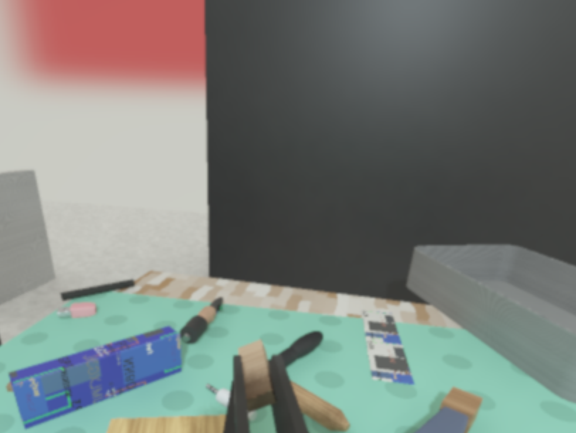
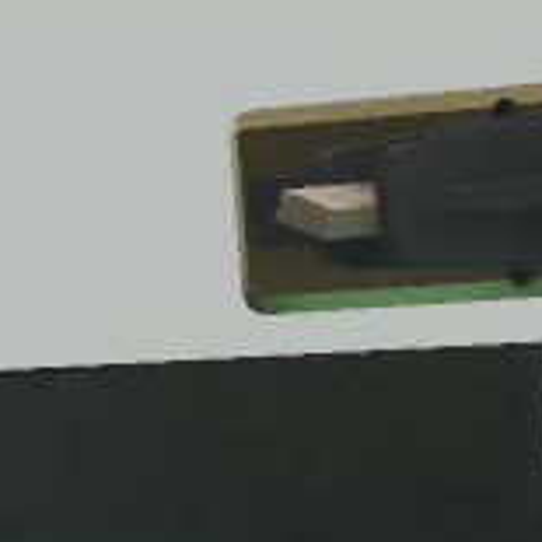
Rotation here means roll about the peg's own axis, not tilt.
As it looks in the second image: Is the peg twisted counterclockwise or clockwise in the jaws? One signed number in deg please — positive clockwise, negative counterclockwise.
24

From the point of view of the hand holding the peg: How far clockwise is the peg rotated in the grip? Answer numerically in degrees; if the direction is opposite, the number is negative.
-24

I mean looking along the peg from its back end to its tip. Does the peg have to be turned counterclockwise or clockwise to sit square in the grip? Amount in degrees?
clockwise, 24 deg

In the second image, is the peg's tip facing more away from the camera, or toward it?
toward

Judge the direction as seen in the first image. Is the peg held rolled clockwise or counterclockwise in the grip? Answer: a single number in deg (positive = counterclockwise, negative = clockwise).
24
